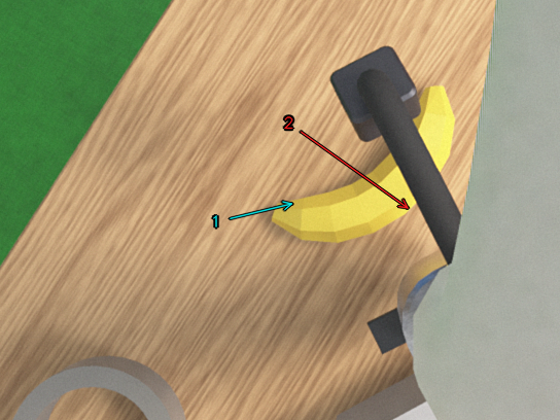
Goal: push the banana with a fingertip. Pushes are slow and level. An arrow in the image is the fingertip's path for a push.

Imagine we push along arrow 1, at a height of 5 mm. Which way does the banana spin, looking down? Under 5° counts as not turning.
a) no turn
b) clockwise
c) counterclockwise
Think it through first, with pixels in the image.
The push goes from (229, 218) to (291, 203).
In the image, it goes mostly right.
The center of mass is at (380, 182).
The push's line passes through the center of mass.
Pushing right, through the center of mass, slides it with almost no turn.
Answer: a
